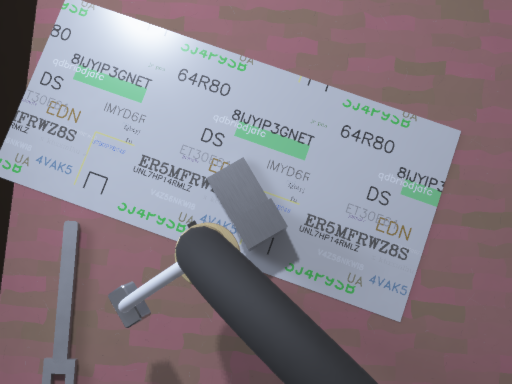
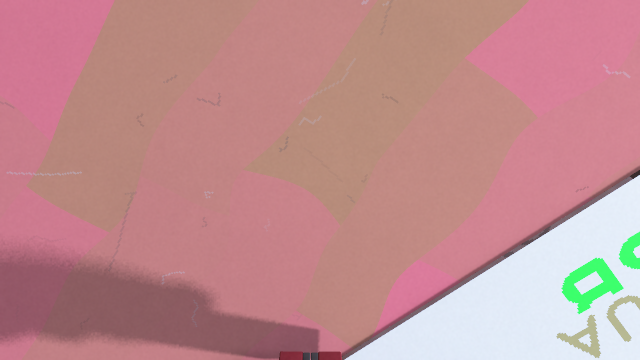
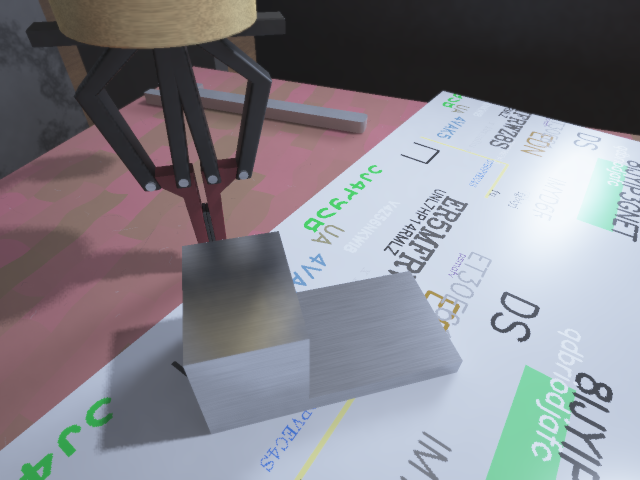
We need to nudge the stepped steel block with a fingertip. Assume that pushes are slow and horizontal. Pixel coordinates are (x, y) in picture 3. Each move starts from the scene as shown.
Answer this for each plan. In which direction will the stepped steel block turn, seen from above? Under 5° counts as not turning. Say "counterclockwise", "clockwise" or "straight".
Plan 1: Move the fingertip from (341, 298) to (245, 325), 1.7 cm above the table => counterclockwise
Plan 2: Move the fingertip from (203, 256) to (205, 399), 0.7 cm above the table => counterclockwise
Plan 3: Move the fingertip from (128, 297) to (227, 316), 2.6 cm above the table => straight
